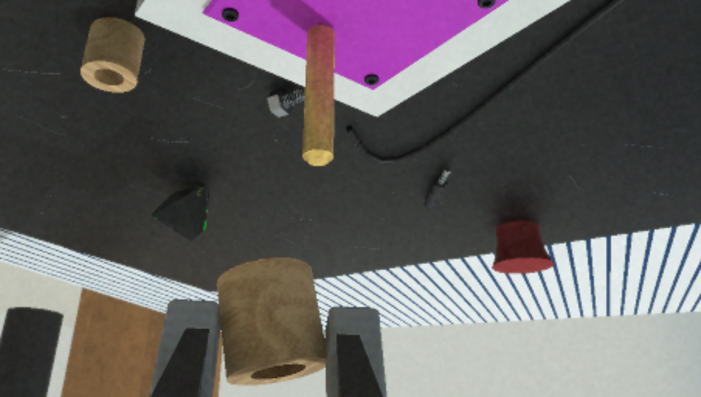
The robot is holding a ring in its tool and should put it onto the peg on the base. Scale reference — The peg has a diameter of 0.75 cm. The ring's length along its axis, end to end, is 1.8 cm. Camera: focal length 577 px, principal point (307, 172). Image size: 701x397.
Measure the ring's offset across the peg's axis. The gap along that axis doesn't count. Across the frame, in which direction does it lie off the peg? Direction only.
left

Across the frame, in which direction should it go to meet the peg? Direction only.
right

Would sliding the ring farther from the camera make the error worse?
No

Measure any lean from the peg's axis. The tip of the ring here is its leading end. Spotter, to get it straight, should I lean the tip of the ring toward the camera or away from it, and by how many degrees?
Toward the camera, 6°

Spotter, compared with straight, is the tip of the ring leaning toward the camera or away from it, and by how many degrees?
Away from the camera, 6°

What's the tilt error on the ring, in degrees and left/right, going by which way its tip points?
11° left

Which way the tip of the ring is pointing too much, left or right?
It points too much to the left.

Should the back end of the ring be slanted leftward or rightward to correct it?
It should be slanted leftward.
